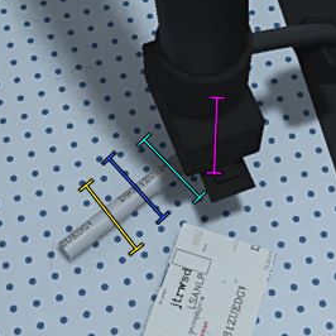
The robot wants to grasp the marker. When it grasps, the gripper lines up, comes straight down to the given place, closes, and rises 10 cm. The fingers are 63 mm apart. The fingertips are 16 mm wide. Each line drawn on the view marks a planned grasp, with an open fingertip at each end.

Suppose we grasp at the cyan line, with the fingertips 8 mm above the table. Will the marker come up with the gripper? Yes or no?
Yes
